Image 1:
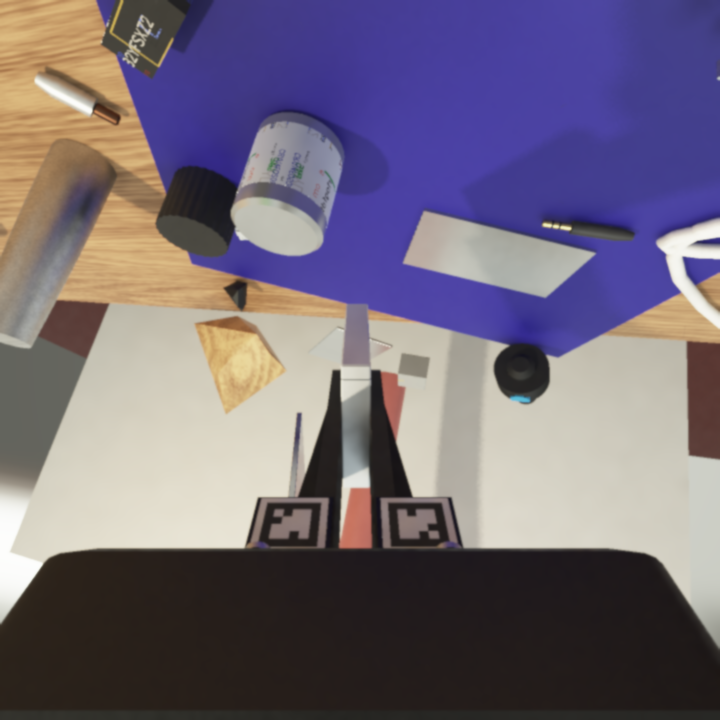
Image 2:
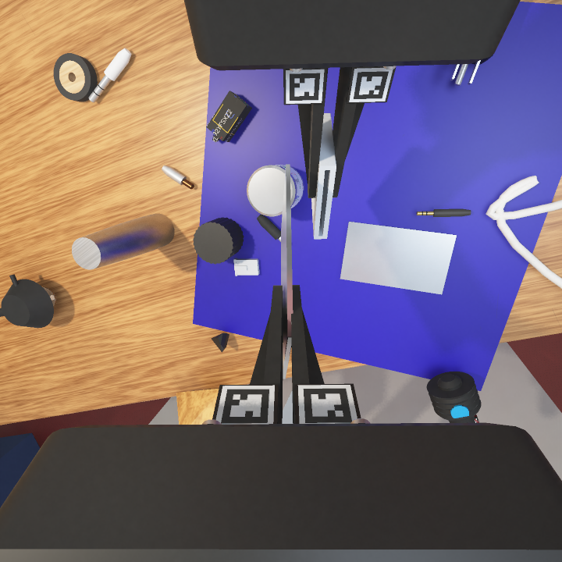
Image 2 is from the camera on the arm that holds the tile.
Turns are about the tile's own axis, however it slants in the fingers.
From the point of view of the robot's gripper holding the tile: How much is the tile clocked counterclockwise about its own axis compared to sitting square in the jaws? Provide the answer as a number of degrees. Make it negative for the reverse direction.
-4
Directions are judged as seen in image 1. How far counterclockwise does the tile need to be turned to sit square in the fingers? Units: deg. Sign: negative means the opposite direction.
-4
